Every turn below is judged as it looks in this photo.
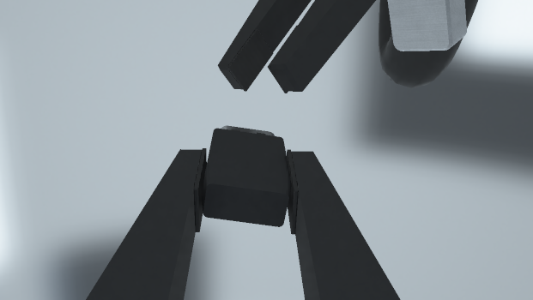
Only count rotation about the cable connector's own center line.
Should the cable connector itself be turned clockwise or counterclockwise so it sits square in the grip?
counterclockwise
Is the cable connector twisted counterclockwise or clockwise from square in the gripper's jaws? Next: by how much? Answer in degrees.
clockwise, 8 degrees
